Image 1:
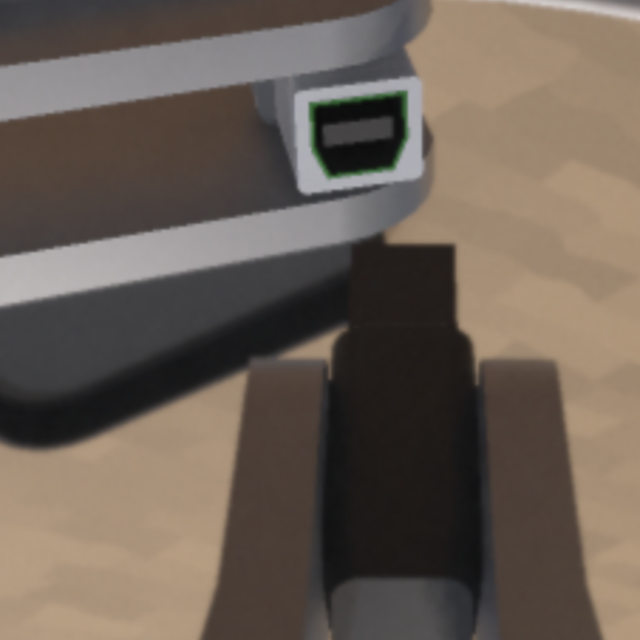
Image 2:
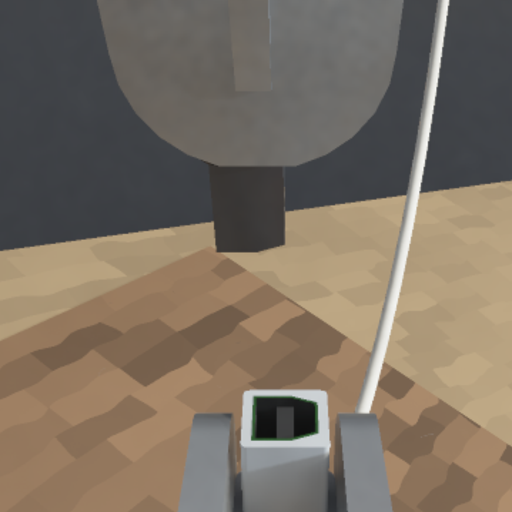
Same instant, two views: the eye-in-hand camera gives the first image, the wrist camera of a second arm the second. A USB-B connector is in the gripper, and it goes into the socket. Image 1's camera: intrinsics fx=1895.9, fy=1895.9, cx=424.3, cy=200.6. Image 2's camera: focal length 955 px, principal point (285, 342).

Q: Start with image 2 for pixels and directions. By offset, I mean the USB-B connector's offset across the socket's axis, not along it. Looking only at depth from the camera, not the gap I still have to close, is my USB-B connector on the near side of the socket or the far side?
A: It's on the near side.

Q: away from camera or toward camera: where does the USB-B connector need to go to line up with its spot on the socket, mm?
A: away from camera, 1.9 mm

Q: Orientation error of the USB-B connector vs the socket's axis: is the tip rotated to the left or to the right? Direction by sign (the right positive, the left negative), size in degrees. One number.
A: +1

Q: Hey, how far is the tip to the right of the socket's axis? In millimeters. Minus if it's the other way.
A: -3.7

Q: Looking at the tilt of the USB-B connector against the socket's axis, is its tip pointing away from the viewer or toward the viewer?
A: Away

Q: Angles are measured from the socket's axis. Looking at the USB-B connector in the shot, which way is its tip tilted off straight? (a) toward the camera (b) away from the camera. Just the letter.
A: b
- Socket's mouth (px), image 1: (359, 136)
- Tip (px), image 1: (403, 280)
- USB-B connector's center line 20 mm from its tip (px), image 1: (402, 447)
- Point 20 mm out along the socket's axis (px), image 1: (407, 259)
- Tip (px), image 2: (251, 230)
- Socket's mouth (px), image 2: (285, 417)
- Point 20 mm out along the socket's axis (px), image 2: (285, 281)
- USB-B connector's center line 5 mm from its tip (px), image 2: (249, 193)
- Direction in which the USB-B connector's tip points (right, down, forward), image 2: [0.02, 0.69, 0.72]
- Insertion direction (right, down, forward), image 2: [0.00, 0.83, 0.55]
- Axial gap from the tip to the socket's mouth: 27.6 mm
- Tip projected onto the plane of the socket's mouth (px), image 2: (256, 427)
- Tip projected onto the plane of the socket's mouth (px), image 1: (337, 104)

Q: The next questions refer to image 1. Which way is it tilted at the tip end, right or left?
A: right

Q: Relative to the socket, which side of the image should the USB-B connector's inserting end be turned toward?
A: Left
